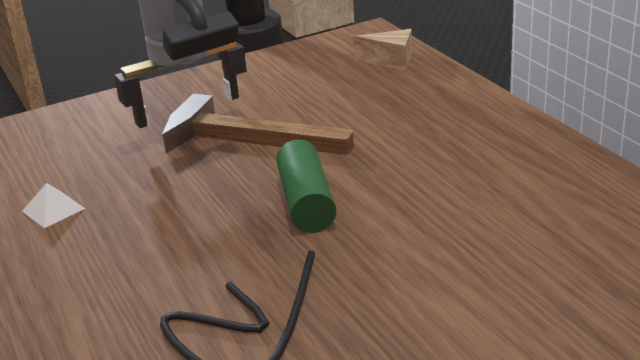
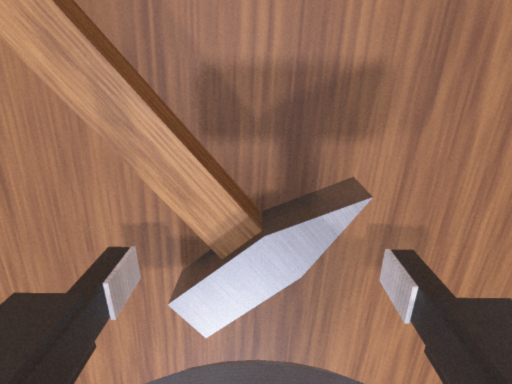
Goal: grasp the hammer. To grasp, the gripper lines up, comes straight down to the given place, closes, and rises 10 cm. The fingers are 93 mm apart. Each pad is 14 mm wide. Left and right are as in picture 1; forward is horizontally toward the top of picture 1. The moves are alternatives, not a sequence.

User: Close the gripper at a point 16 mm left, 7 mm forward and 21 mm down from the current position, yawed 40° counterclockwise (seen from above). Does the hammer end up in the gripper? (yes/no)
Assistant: no

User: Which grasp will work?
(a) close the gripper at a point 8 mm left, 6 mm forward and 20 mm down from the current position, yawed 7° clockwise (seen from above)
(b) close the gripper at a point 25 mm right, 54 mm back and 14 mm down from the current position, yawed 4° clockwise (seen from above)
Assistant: (a)

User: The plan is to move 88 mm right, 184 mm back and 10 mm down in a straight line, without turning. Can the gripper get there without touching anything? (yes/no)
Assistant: no

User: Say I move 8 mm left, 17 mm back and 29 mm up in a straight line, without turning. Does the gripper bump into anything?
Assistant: No
